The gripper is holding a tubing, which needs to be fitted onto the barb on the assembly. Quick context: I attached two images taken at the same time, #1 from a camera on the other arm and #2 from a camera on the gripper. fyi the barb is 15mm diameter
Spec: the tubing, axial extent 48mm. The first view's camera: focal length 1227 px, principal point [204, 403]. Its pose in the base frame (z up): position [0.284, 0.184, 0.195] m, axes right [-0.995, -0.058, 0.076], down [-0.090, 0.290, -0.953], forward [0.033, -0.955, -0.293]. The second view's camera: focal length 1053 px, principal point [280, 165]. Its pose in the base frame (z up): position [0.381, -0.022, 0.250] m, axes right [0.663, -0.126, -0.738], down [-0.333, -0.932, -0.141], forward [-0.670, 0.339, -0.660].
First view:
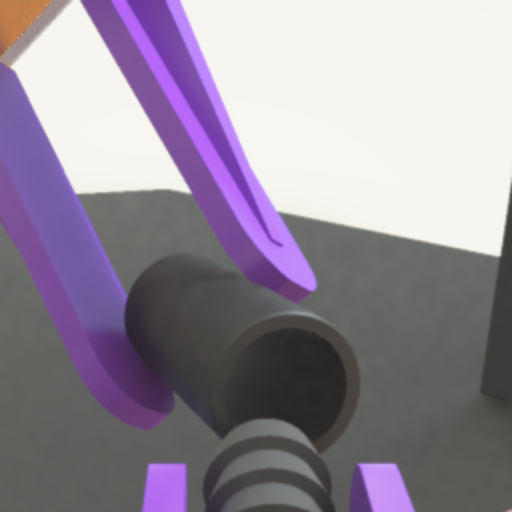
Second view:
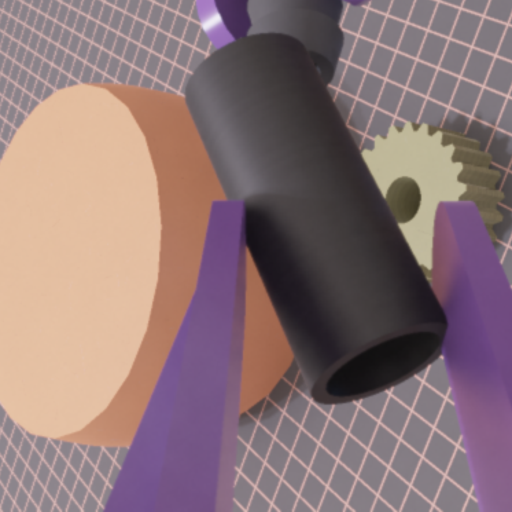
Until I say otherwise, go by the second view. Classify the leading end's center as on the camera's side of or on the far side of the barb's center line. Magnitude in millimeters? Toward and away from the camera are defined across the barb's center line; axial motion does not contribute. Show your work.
The second view: leading end at [246, 78], barb at [295, 73]
The first view: leading end at [286, 391], barb at [264, 460]
Let g be the gap along the axis, d the offset away from the second view's camera, and s the offset to the right in the second view
s ≈ -7.2 mm
In the second view it looks 0.7 mm out along the axis: 0.79 g + 0.61 d + 0.02 s = 0.7
In the first view it looks 8.1 mm out along the axis: 0.56 g - 0.63 d - 0.54 s = 8.1
Solving: g = 3.7 mm, d = -3.4 mm
Answer: Camera's side, 3.4 mm

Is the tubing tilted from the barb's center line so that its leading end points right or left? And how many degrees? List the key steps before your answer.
Leading end at [246, 78]
30 mm back along its center line: [327, 247]
If it were straight, that would be at [241, 262]
The difference has a component of 85.3 px right
At about 7.64 px/mm, that's 85.3 / 7.64 = 11.2 mm
Its tail end leans asin(11.2 / 30) = 22° that way, so its leading end points left
Answer: Left, 22 deg

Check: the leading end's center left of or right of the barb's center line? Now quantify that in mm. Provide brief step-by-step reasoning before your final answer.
Leading end at [246, 78], barb at [295, 73]
Gap along the axis ≈ 3.6 mm
Pushed straight on, it lands at [247, 58]
Its miss has a component of 48.3 px left
Scale that way ≈ 6.71 px/mm
Offset = 48.3 / 6.71 = 7.2 mm
Answer: Left, 7.2 mm

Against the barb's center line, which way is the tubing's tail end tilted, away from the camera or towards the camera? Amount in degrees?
Towards, 1 deg
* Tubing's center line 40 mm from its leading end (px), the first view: [197, 324]
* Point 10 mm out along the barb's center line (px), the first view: [261, 416]
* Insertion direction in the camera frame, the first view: [0.00, 0.51, -0.86]
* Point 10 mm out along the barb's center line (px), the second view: [295, 128]
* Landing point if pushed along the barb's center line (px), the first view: [288, 406]

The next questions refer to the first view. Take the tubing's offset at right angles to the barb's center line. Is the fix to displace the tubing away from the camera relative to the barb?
Yes

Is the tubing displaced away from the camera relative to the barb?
No
